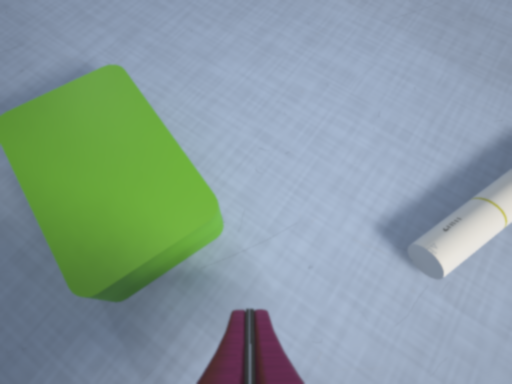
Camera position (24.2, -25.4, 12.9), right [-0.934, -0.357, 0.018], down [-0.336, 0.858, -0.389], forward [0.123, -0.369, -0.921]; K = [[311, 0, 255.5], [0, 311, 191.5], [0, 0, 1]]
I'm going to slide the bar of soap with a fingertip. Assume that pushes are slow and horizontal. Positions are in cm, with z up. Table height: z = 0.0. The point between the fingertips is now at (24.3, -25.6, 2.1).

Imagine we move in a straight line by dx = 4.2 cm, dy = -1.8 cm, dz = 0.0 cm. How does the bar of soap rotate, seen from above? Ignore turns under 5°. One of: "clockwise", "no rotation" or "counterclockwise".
no rotation

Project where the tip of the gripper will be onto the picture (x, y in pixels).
(161, 219)

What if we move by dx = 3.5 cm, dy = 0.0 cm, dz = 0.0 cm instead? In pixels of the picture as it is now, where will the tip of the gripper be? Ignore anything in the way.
(154, 275)

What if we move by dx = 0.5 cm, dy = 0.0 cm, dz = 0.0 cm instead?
(236, 308)

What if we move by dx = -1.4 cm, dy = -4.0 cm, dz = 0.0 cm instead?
(323, 218)

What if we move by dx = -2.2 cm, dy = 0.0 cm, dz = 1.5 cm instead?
(325, 344)

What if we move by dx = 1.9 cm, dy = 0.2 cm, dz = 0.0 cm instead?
(193, 299)
